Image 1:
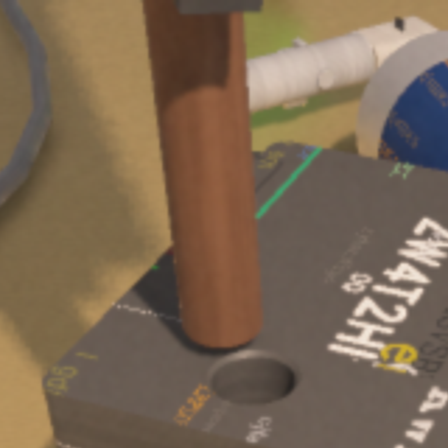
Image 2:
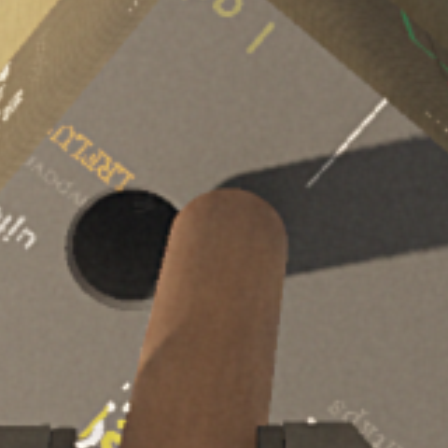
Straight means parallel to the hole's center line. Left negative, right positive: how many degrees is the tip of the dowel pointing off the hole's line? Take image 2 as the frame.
5°
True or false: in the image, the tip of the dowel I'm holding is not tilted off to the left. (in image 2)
True
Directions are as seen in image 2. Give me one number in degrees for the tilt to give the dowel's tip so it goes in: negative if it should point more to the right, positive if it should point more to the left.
+5°
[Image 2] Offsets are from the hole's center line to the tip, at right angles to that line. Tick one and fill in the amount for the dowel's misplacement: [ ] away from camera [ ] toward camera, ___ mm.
Toward camera, 1.1 mm
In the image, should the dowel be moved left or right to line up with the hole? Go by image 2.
Left
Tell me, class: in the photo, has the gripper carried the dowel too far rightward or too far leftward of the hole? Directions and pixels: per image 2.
It has carried it too far rightward.
